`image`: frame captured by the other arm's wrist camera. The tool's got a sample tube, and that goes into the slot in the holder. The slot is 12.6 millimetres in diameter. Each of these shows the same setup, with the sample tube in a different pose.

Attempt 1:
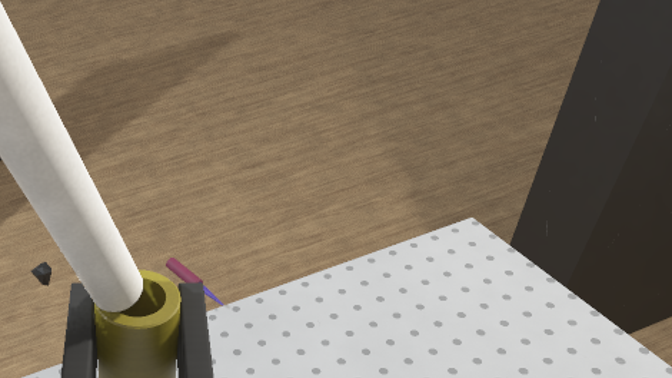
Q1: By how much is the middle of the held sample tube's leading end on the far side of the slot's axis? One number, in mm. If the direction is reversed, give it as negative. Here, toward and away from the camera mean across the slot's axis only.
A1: 0

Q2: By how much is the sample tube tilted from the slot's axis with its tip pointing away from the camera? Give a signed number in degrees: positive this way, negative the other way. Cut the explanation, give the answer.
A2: +12
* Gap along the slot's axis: 2 mm

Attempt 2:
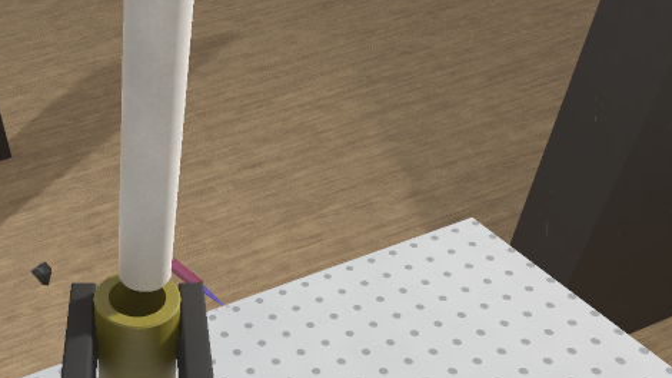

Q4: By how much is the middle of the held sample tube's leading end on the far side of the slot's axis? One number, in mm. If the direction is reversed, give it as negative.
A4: +4

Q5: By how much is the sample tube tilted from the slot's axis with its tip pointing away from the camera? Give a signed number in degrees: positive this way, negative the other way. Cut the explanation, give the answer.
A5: -5
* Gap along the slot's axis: 2 mm

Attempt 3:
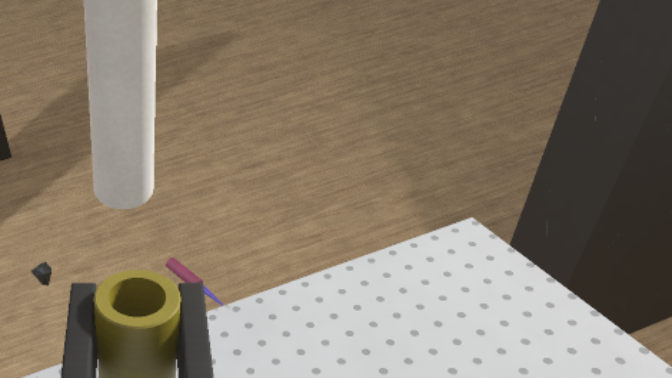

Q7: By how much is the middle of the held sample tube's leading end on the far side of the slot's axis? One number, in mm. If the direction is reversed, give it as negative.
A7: +3

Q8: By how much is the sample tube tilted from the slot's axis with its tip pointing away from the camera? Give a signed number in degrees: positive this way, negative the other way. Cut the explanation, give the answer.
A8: 0
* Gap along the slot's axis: 25 mm

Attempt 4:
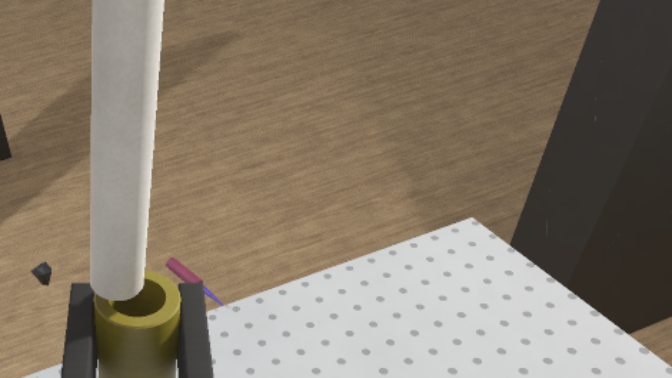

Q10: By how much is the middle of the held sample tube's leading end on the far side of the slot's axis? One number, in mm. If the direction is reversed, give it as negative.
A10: 0

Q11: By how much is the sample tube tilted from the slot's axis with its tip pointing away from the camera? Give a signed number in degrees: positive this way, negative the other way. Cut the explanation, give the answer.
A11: -5
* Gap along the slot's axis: 3 mm

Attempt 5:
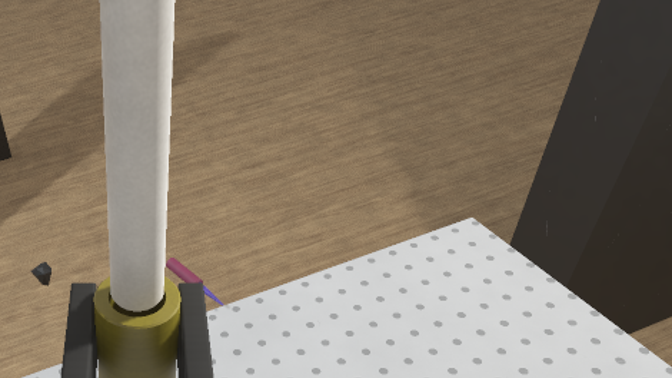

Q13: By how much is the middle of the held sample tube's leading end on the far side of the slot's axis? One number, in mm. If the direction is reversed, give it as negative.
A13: 0

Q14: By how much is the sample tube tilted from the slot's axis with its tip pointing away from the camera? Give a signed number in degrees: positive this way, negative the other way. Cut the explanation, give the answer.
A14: 0
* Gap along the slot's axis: 1 mm

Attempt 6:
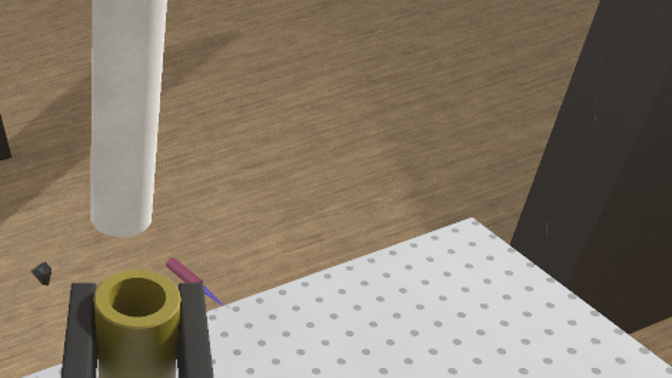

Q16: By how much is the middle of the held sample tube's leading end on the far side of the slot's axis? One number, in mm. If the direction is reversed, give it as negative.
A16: -4

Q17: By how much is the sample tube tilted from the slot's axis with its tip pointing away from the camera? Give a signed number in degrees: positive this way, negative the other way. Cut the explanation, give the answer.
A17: -7
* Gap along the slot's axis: 23 mm

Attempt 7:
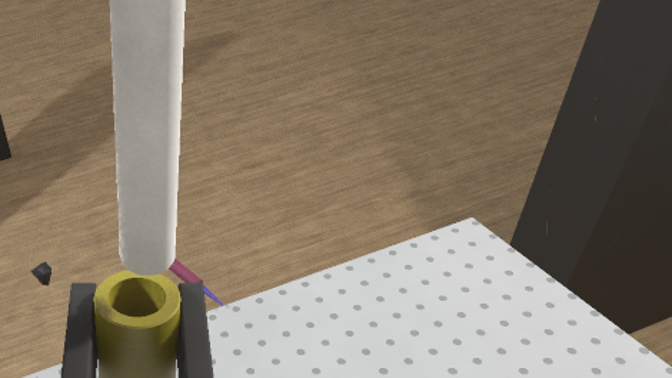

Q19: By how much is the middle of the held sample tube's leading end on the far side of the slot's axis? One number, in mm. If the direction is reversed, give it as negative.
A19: +1

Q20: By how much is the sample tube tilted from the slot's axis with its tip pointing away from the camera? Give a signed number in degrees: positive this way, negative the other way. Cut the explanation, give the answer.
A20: +2
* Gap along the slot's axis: 10 mm

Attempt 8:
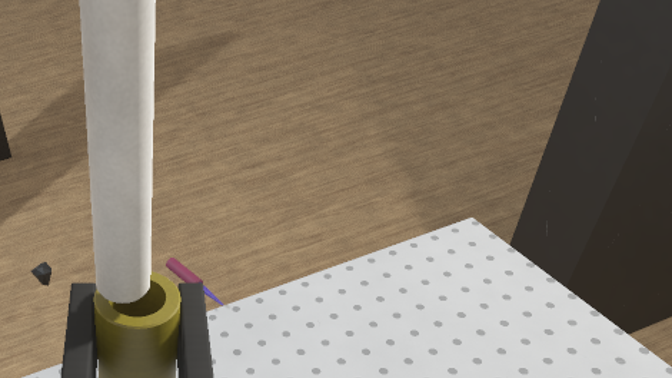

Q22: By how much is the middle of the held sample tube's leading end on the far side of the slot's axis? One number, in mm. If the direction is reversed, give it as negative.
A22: -1

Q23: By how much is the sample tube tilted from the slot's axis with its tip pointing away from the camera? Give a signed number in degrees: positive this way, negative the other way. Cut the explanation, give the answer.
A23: 0
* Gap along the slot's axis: 4 mm
